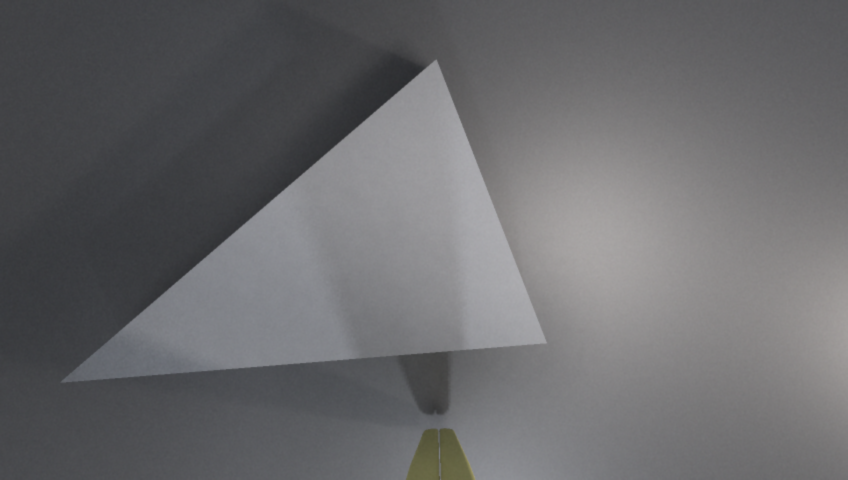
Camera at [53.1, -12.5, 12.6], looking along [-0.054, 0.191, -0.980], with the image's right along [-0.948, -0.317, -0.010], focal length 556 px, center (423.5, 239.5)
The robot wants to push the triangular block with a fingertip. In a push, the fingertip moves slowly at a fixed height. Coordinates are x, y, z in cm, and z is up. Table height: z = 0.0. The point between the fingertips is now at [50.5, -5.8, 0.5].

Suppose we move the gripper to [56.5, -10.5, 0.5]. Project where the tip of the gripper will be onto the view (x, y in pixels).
[247, 165]

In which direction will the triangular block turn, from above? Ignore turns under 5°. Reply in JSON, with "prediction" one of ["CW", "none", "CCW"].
{"prediction": "CW"}
